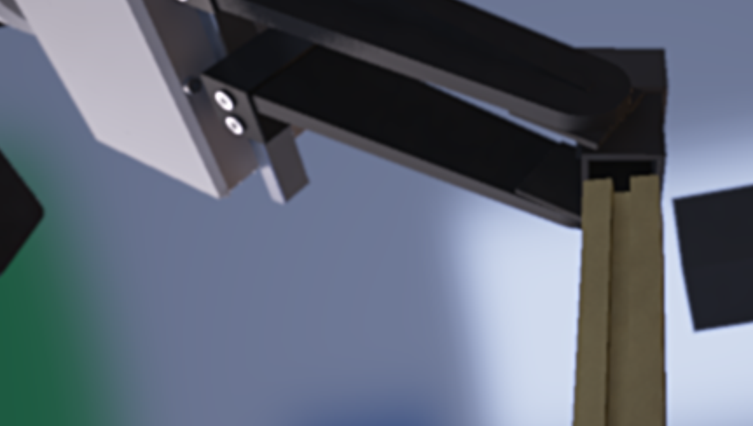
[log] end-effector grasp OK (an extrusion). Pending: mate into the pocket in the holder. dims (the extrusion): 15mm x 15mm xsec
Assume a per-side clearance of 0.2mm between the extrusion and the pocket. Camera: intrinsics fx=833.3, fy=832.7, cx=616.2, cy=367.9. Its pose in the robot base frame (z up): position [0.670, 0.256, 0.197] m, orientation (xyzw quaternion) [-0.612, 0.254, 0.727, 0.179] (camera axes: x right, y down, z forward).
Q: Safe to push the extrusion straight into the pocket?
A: Not yet. Swing the extrusion's tail end 2.5 degrees right and 5.2 degrees towards the camera, pivoting on its leading end. Twist it 9.4 degrees clockwise, as seen from its tail end. Shift the extrusion 6.8 mm away from the camera. Then push it straight in.
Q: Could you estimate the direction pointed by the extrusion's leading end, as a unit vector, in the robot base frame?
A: [0.08, 0.99, -0.08]
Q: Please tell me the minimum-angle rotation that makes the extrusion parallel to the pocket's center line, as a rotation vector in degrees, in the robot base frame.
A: [3, 0, 5]
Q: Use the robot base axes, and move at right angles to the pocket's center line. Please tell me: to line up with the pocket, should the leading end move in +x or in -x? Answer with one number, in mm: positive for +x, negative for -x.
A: -6.7
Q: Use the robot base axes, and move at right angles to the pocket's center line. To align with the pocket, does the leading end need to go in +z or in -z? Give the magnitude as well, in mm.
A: +z, 1.5 mm
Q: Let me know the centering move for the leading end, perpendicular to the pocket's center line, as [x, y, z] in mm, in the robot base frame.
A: [-6.7, 0.0, 1.5]
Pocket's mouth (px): [622, 187]
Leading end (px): [625, 203]
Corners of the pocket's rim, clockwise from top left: [588, 159], [660, 160], [655, 213], [588, 212]
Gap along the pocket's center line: 12.6 mm
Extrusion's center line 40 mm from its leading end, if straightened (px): [631, 358]
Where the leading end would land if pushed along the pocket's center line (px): [623, 163]
